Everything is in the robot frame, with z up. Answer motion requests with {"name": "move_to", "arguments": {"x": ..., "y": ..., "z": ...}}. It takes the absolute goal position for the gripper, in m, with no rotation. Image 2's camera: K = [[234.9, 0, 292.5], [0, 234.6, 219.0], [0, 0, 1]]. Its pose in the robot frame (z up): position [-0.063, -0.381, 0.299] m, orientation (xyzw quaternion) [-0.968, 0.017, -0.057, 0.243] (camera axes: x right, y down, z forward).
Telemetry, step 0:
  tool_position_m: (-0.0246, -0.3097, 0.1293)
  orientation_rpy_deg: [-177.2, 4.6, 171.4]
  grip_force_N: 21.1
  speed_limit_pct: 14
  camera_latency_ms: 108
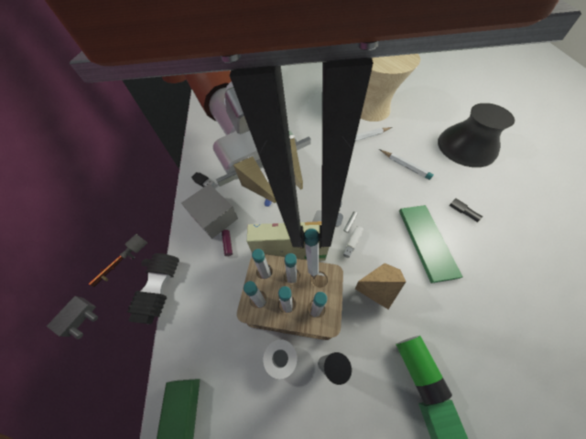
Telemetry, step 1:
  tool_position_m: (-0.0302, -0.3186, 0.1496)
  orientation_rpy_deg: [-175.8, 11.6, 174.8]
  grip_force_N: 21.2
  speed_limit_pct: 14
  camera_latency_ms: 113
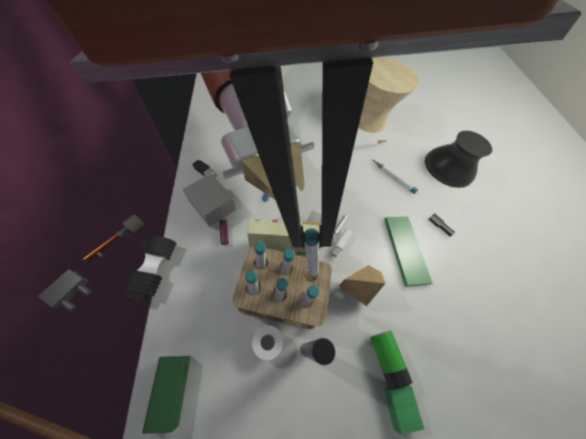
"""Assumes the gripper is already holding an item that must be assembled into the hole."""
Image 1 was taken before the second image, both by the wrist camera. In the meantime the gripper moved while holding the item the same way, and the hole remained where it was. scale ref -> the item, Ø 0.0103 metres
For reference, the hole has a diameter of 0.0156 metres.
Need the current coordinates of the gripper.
(-0.0302, -0.3186, 0.1496)
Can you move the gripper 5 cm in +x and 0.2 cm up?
{"name": "move_to", "arguments": {"x": 0.0198, "y": -0.3186, "z": 0.1516}}
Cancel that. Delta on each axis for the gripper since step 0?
(-0.0056, -0.0089, 0.0203)
